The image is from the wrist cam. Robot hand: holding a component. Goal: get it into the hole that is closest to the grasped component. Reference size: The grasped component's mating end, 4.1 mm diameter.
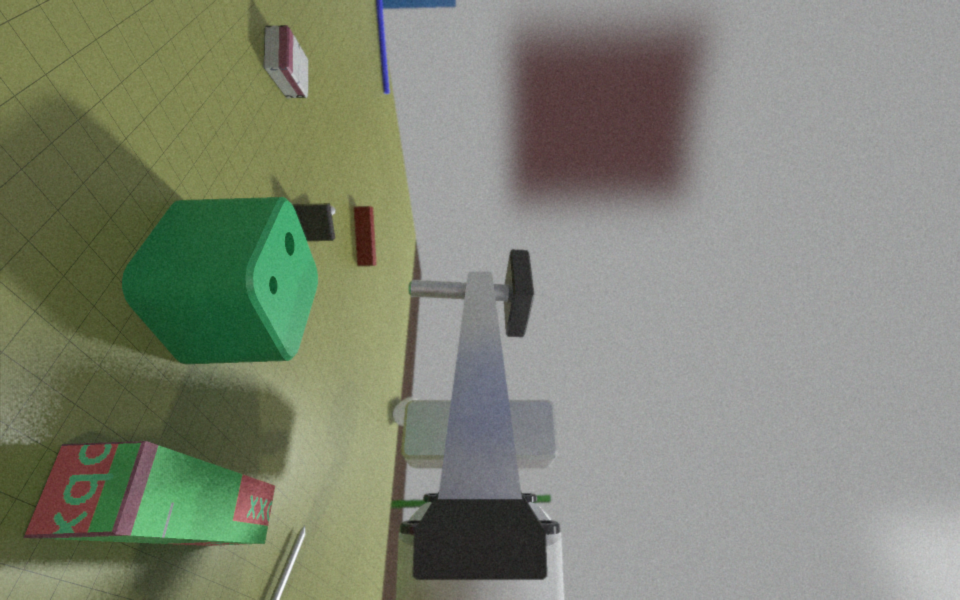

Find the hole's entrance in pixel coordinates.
x=273, y=285
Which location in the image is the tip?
x=408, y=288
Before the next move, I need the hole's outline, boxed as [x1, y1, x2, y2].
[269, 276, 277, 294]
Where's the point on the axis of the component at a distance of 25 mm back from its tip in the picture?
x=512, y=293
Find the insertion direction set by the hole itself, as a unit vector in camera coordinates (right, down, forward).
[-1.00, 0.03, -0.01]
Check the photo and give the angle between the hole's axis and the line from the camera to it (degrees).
66°
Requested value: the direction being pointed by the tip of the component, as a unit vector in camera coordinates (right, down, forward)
[-1.00, -0.05, -0.06]
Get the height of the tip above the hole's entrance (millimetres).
31 mm
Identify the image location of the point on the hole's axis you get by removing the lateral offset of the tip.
x=407, y=280
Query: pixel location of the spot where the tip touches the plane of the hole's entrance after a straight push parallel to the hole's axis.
x=277, y=292
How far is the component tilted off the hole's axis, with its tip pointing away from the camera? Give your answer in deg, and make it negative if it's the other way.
-3
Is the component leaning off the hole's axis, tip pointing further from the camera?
No
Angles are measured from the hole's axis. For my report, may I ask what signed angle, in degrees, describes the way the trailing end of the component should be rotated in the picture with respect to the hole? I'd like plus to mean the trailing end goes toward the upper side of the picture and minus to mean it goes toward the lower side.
+5°
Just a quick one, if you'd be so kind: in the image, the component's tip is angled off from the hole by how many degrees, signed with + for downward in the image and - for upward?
-5°
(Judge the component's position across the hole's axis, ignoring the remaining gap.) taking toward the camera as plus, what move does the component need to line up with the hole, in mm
+2 mm
